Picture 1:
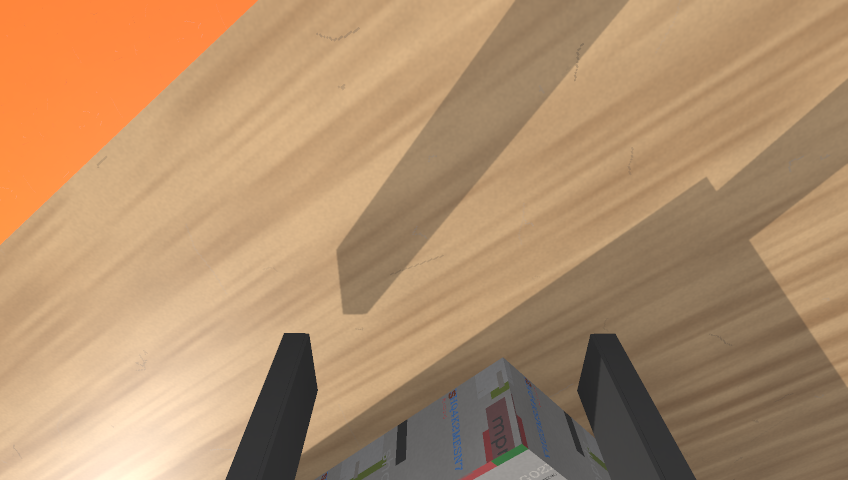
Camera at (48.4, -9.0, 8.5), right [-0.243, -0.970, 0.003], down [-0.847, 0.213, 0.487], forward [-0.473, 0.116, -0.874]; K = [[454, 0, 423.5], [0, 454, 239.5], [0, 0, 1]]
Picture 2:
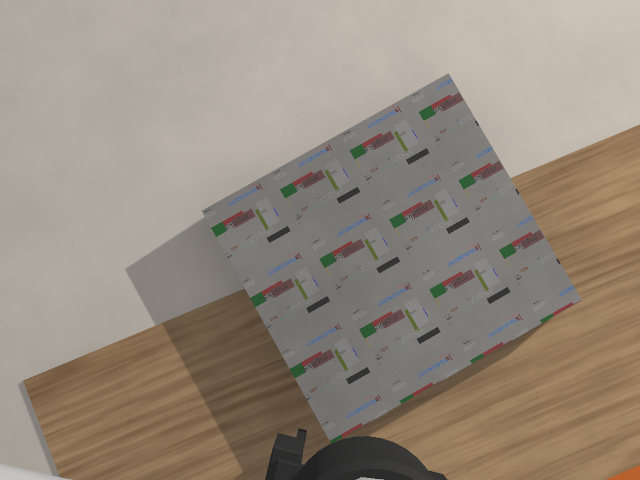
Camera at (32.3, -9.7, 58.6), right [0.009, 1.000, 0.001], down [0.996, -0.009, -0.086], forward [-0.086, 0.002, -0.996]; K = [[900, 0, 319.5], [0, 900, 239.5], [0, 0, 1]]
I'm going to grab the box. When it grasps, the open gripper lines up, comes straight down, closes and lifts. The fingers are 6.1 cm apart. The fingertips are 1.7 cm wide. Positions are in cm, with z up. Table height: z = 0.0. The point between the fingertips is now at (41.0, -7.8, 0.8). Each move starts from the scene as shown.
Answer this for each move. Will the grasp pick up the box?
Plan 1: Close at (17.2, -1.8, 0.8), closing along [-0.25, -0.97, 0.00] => No.
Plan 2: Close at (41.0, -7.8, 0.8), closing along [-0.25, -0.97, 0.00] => No.
